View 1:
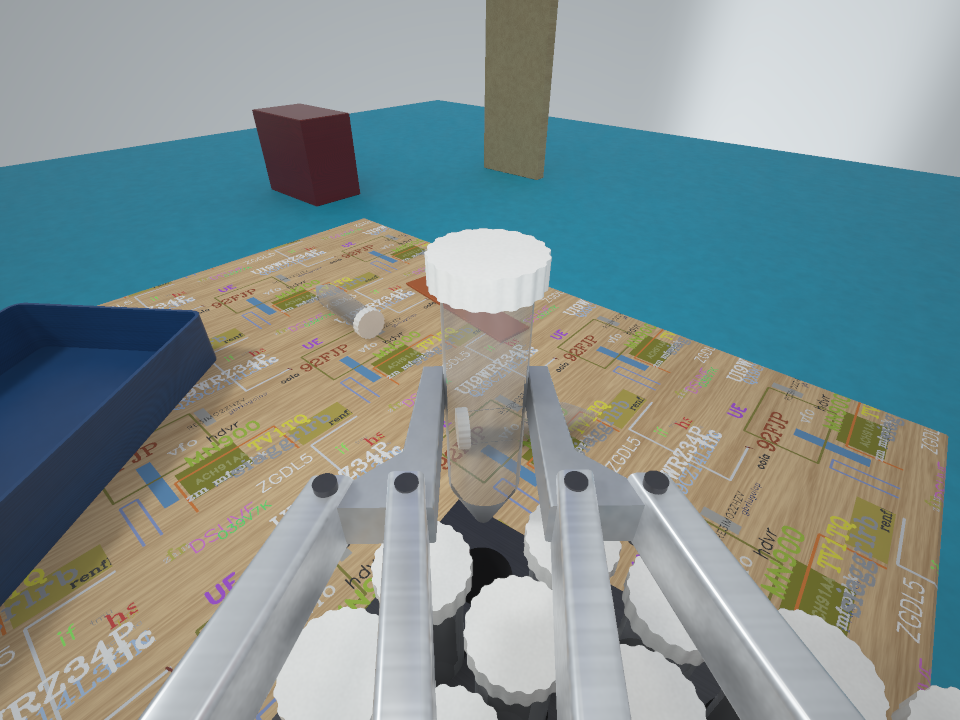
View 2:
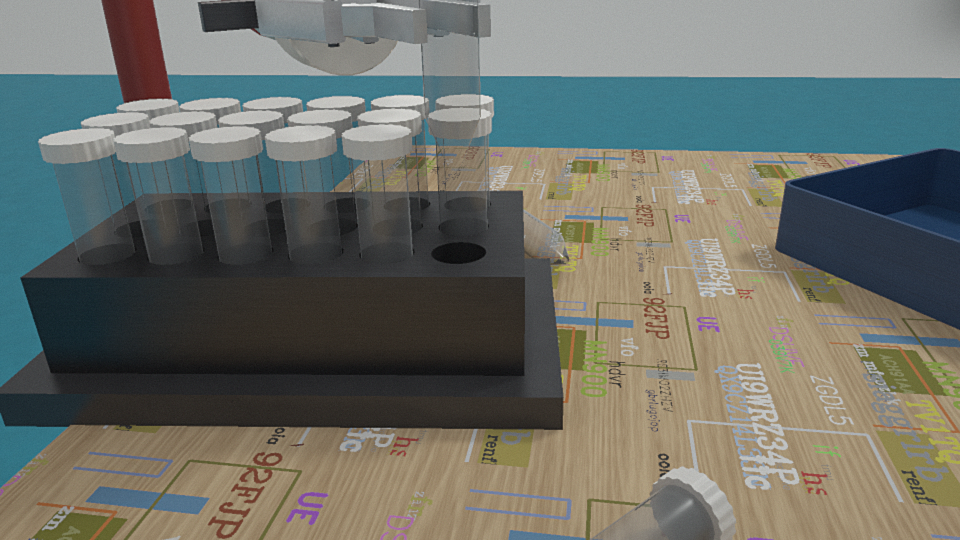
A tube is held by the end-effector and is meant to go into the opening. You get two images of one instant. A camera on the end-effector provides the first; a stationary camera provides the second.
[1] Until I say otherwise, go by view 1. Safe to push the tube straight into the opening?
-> Yes. It's lined up and straight, so guide it straight in.
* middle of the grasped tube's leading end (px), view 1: [483, 515]
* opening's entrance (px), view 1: [481, 575]
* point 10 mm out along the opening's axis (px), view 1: [482, 560]
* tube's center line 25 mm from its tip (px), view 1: [484, 463]
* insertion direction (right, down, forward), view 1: [-0.01, 0.80, 0.59]
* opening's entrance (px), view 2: [458, 252]
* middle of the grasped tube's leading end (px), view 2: [454, 165]
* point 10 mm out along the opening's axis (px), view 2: [457, 230]
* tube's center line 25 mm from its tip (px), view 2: [452, 101]
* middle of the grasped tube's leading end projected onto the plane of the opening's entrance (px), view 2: [458, 252]
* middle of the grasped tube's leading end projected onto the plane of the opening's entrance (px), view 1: [481, 576]
